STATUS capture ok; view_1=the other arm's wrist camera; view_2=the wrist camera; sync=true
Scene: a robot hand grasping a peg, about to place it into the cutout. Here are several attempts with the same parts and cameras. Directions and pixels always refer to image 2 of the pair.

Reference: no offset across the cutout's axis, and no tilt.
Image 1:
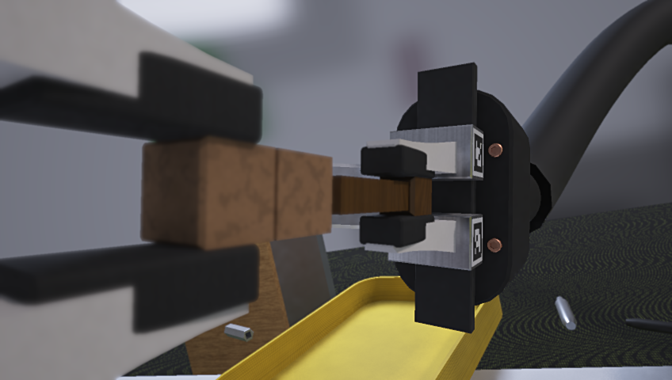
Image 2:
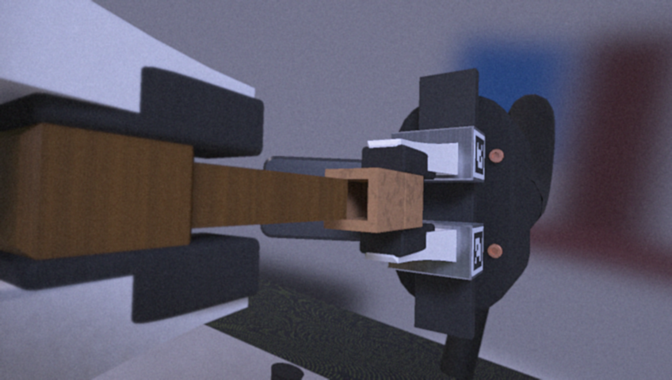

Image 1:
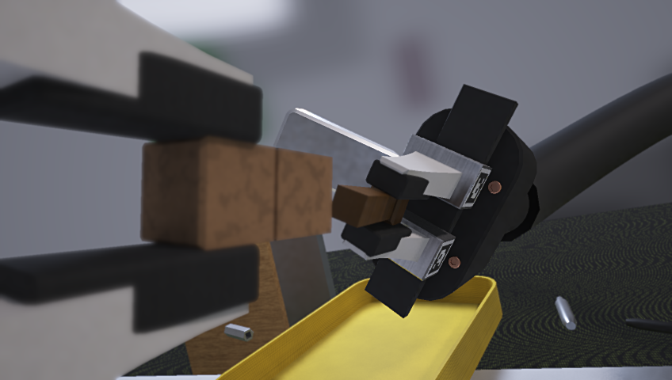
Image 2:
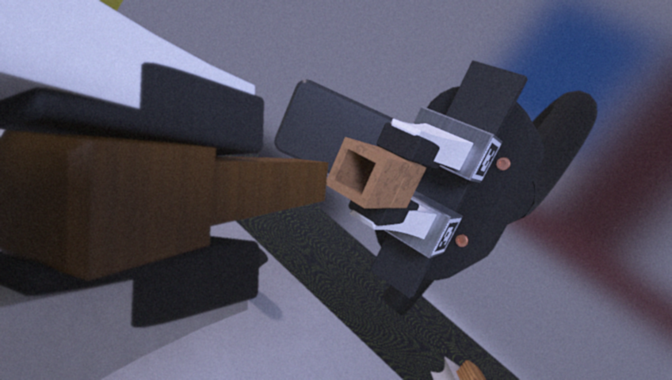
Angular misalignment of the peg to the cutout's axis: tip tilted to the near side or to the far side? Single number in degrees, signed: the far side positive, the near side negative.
12
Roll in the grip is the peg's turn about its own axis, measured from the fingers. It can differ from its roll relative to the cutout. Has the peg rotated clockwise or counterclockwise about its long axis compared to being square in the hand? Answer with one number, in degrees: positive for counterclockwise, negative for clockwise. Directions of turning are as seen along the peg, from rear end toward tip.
-7
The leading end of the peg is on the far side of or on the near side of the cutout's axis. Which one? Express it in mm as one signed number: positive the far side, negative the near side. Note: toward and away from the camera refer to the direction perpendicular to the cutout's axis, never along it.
-1
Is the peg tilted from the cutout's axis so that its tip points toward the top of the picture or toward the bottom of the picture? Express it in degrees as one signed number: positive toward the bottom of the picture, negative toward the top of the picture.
-4
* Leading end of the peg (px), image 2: (309,179)
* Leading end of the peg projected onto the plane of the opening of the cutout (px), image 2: (356,183)
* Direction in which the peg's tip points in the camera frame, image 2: [0.37, -0.06, 0.93]
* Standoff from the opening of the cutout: 19 mm

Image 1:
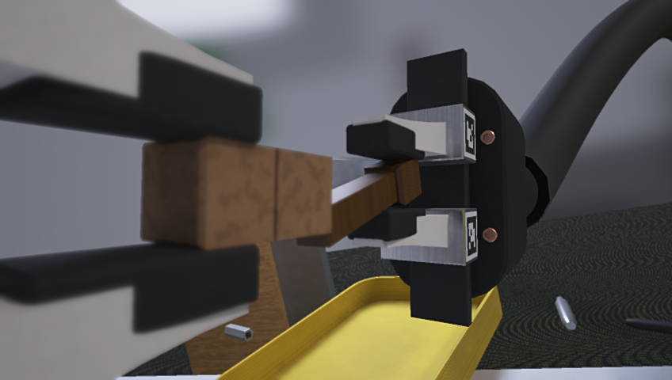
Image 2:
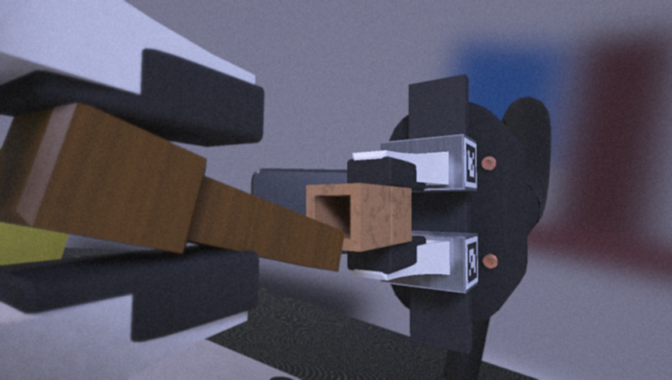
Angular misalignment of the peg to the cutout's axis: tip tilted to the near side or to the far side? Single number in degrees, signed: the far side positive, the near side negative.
3
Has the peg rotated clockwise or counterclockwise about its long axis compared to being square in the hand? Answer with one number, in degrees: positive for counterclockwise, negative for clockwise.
0
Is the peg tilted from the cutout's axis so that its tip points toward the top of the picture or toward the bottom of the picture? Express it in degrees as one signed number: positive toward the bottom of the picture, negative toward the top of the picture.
14
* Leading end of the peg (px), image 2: (324,249)
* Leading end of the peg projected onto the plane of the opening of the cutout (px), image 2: (333,248)
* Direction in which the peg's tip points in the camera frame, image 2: [0.51, 0.29, 0.81]
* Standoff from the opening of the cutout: 3 mm
